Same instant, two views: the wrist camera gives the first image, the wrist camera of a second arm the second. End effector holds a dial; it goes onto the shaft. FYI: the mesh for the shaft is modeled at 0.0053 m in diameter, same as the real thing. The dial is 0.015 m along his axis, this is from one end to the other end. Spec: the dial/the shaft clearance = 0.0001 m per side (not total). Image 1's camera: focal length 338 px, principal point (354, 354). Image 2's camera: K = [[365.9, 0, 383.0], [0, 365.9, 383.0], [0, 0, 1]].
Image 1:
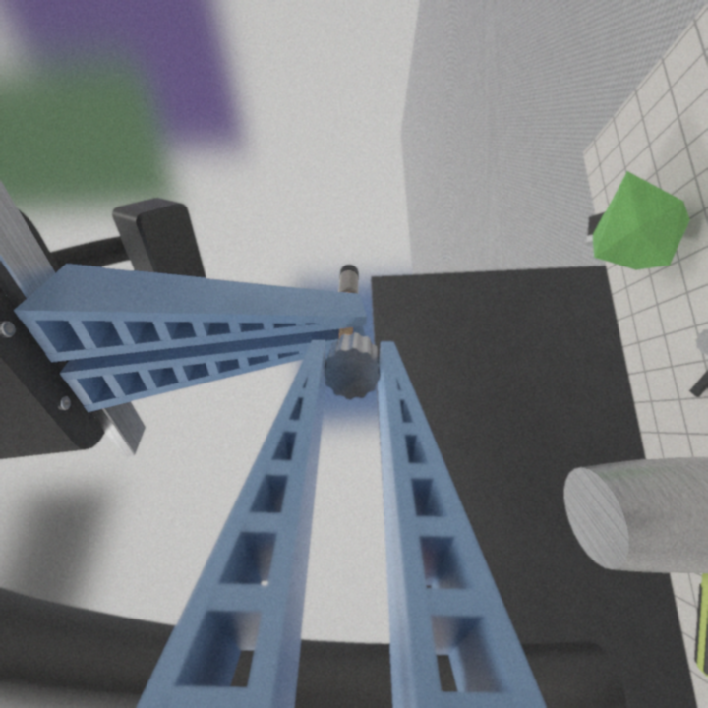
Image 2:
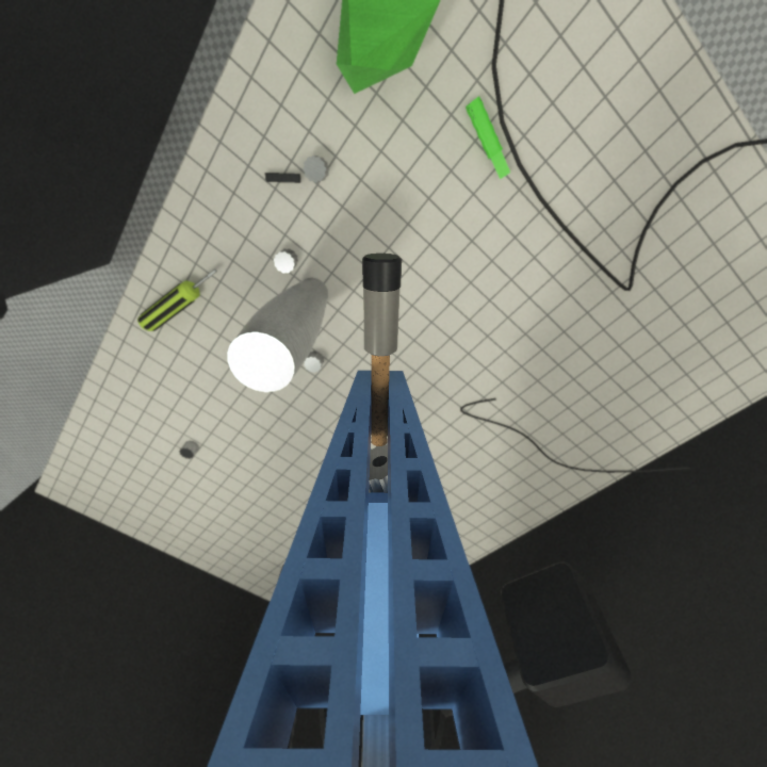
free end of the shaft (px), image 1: (345, 339)
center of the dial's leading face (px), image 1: (353, 357)
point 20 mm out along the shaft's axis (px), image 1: (344, 374)
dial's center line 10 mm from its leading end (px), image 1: (352, 368)
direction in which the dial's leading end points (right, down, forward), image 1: [0.05, -0.38, 0.93]
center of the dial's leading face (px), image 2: (379, 461)
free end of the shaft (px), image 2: (379, 441)
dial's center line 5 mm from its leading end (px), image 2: (383, 472)
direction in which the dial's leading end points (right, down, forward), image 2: [-0.28, -0.86, -0.43]
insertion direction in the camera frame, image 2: [0.02, -0.87, -0.49]
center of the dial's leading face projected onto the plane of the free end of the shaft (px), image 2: (380, 435)
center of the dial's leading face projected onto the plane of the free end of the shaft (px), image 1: (354, 338)

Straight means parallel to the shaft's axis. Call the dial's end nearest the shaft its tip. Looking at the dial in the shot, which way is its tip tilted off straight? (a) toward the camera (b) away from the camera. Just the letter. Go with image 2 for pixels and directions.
b

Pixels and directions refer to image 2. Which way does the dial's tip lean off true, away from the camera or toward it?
Away

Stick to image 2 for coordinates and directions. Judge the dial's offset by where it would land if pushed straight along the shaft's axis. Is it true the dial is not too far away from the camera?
No

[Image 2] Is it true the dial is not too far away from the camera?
No

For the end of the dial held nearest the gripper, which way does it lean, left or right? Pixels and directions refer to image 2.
right

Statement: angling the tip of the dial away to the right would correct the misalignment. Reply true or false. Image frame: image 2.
true

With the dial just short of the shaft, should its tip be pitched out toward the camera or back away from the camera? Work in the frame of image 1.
Out toward the camera
